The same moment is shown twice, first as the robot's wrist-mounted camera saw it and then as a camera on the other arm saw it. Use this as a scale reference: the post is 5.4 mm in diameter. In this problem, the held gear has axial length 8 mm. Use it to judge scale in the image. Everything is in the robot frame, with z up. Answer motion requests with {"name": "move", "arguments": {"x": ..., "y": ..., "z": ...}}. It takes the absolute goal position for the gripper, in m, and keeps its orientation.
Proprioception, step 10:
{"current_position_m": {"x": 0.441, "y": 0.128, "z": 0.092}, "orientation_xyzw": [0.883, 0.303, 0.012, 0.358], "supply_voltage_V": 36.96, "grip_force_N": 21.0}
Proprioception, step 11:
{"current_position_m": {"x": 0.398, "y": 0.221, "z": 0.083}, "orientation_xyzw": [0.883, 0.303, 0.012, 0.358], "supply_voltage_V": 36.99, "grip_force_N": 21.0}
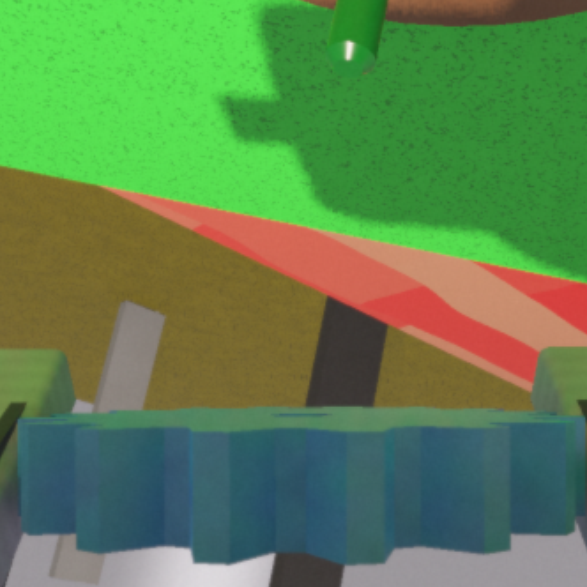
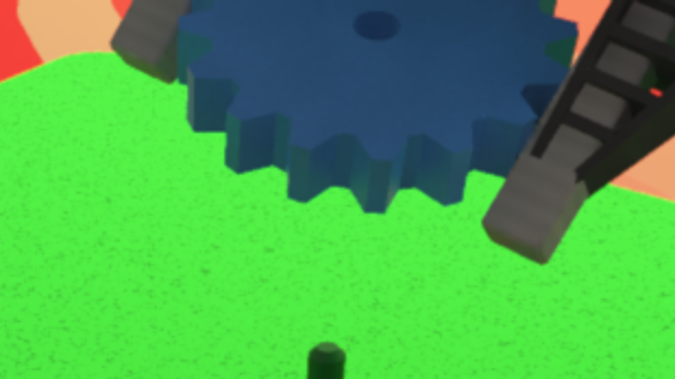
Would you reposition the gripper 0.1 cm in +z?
{"name": "move", "arguments": {"x": 0.398, "y": 0.221, "z": 0.084}}
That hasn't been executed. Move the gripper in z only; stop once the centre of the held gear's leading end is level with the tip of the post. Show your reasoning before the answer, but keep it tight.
Now at {"x": 0.398, "y": 0.221, "z": 0.083}
Move by {"x": 0.000, "y": 0.000, "z": -0.038}
x: 0.398 + 0.000 = 0.398
y: 0.221 + 0.000 = 0.221
z: 0.083 - 0.038 = 0.045
Final answer: {"name": "move", "arguments": {"x": 0.398, "y": 0.221, "z": 0.045}}
